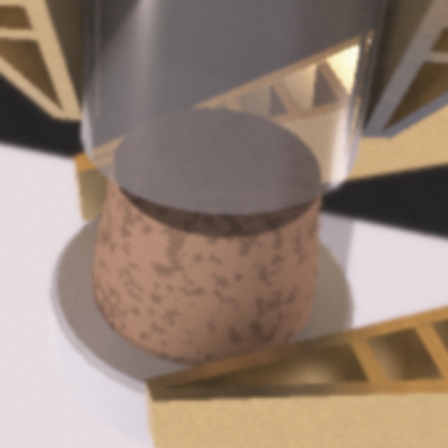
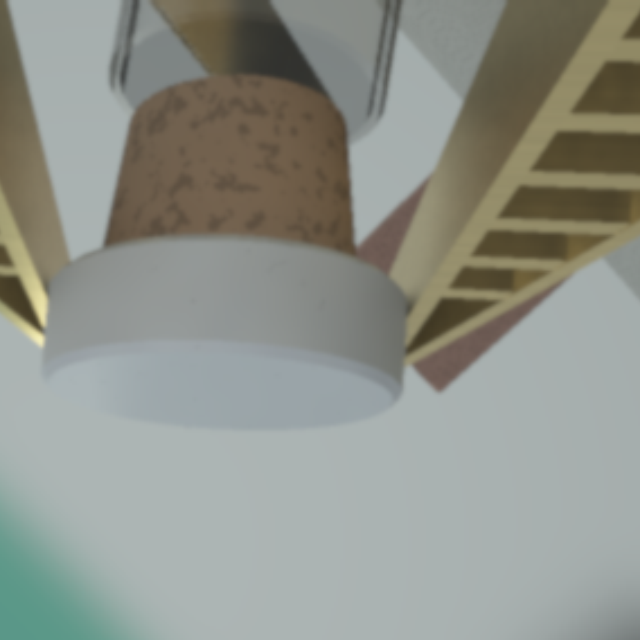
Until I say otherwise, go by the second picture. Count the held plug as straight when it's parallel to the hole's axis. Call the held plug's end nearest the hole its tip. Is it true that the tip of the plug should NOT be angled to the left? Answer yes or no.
yes
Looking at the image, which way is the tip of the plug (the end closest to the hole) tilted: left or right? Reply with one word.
left
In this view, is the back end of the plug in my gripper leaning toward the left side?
No
